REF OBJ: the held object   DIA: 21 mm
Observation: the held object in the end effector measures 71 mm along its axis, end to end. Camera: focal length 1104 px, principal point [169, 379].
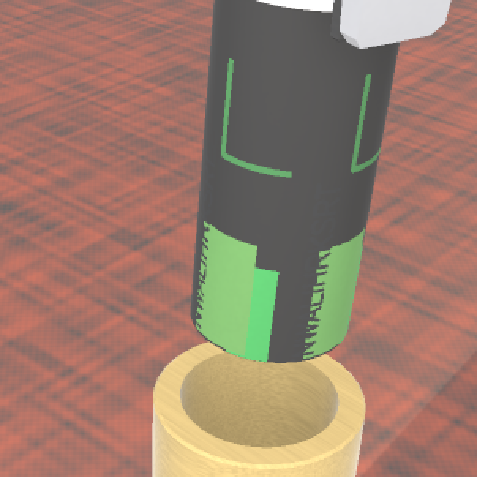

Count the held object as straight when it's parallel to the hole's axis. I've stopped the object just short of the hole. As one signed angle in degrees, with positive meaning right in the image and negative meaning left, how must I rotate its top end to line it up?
-2°
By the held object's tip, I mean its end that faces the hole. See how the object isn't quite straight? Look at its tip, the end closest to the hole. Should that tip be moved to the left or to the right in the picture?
Right
